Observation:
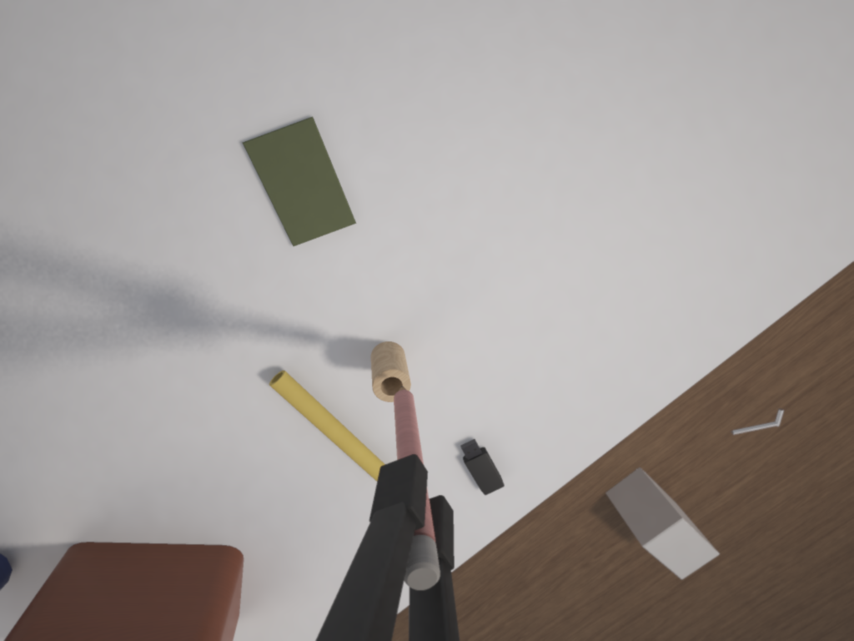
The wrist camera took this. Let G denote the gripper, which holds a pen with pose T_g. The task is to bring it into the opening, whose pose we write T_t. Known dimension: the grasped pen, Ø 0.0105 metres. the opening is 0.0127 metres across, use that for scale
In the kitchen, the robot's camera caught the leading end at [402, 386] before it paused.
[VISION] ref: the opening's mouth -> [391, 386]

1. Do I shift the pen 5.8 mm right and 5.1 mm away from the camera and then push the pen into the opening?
Not yet. That move goes the wrong way. Tilt the pen's tail end 5° away from the camera, pivoting on its leading end. Shift the pen 5.8 mm left and 5.1 mm away from the camera. Then push it straight in.

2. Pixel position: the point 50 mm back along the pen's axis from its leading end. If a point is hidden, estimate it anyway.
[408, 441]

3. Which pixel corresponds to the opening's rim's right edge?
[402, 384]

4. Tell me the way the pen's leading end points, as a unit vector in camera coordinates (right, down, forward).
[-0.10, -0.33, 0.94]

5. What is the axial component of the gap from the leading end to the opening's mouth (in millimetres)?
9.7 mm

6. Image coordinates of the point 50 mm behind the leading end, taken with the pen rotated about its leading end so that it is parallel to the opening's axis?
[413, 449]

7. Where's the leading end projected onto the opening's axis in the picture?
[393, 396]

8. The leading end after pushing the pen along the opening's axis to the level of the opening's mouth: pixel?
[400, 377]
